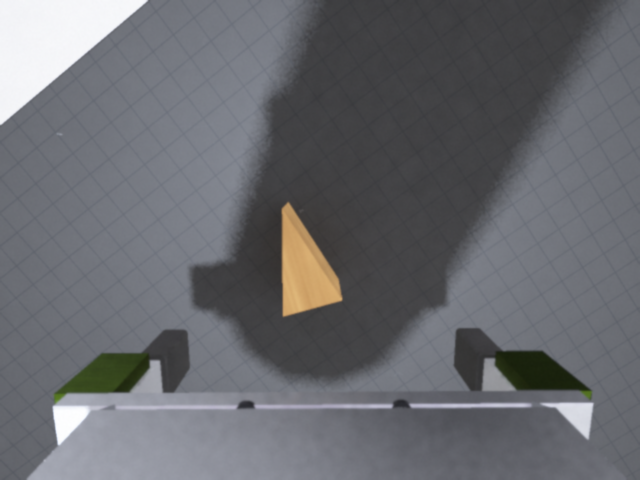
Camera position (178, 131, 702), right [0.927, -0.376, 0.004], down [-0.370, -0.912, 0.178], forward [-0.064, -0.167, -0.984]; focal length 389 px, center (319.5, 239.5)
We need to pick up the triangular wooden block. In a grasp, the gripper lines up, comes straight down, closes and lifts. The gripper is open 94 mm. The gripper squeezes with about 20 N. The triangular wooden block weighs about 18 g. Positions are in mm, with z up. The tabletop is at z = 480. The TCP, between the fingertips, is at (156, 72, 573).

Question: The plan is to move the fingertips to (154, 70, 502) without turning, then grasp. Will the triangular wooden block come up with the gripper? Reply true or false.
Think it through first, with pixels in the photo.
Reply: Open fingertips: (231, 293) and (406, 293)
Their height above the table: 22 mm
Way in: clear.
The fingers overlap it by 16 mm from their tips.
Width at the pads: 29 mm
Once gripped, the pads press on it head-on.
Weight: about 18 g
Center of mass: (304, 266), 15 mm horizontally from the middle of where it's gripped
The pads can hold that.
Answer: true
